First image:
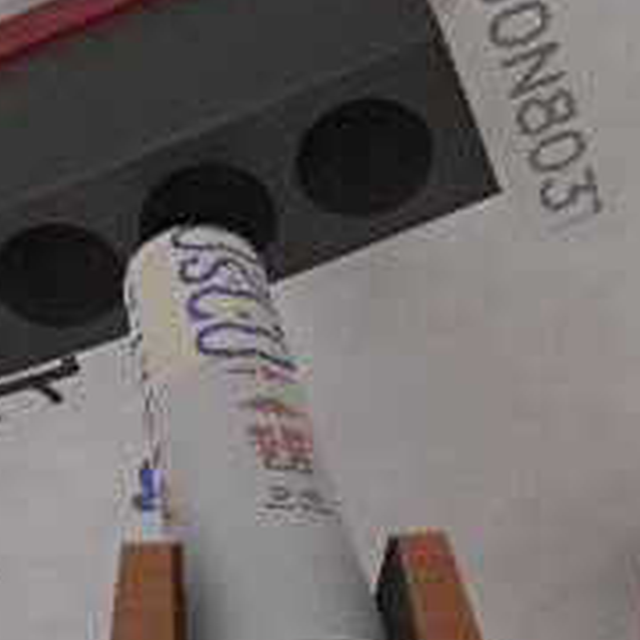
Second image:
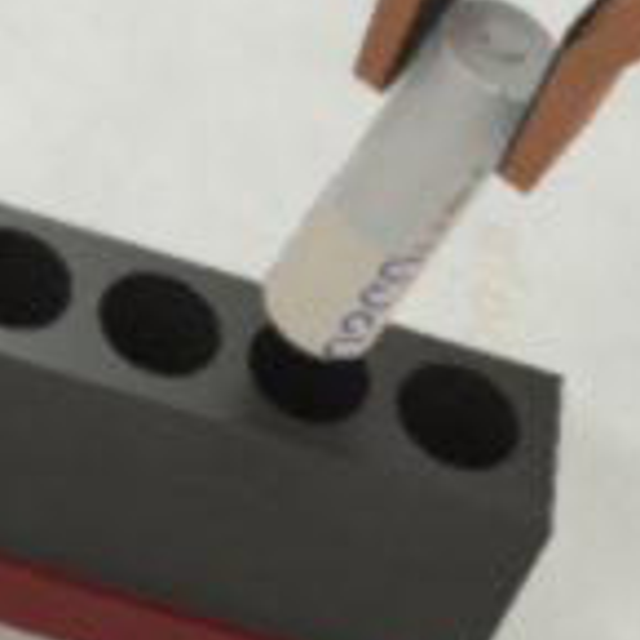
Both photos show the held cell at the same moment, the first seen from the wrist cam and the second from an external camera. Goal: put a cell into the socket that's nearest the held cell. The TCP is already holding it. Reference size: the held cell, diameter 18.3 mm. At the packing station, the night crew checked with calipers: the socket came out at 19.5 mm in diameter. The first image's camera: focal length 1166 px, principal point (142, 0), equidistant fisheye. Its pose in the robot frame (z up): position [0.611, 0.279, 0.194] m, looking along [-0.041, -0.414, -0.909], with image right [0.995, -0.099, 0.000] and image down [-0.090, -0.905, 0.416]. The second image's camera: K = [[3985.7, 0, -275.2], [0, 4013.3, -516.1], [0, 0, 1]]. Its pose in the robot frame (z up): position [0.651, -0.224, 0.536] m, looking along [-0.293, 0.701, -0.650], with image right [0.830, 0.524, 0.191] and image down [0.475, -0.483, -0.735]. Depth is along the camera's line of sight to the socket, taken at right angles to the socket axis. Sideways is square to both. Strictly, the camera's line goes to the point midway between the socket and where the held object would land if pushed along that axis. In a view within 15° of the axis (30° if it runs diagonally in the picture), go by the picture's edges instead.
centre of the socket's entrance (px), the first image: (208, 221)
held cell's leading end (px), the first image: (193, 281)
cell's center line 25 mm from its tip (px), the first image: (224, 409)
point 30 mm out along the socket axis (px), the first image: (219, 366)
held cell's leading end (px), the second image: (319, 307)
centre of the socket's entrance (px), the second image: (308, 370)
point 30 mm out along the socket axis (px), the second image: (367, 248)
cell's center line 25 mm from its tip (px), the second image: (386, 211)
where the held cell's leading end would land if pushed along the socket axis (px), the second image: (294, 360)
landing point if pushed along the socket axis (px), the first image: (189, 222)
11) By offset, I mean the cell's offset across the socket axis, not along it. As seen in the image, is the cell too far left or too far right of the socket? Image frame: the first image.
Too far left
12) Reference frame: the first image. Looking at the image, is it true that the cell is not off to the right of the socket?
Yes
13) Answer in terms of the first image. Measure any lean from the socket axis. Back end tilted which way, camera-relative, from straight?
Toward the camera.
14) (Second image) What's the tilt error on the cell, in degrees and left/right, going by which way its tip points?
6° left
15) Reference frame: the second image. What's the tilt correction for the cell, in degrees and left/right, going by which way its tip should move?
6° right
